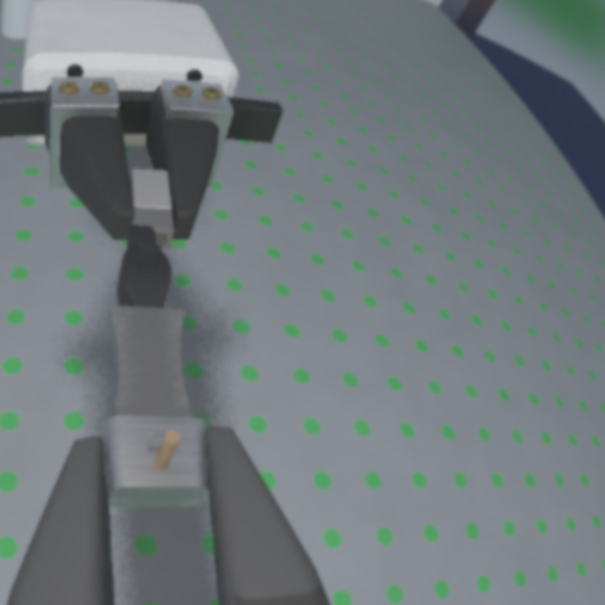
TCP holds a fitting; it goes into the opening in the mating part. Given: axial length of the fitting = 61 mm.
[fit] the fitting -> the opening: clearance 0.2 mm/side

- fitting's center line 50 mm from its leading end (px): [153, 434]
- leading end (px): [140, 229]
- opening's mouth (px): [152, 239]
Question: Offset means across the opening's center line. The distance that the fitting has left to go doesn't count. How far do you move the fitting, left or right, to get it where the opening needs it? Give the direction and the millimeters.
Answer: 2.5 mm right
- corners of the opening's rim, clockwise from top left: [139, 232], [168, 234], [165, 246], [137, 244]
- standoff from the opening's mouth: 3.0 mm
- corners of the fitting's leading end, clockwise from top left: [130, 224], [152, 226], [150, 235], [128, 233]
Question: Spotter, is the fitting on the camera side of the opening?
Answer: Yes
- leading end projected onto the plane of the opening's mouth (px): [140, 220]
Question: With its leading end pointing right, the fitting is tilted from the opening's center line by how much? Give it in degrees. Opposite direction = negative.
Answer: 0
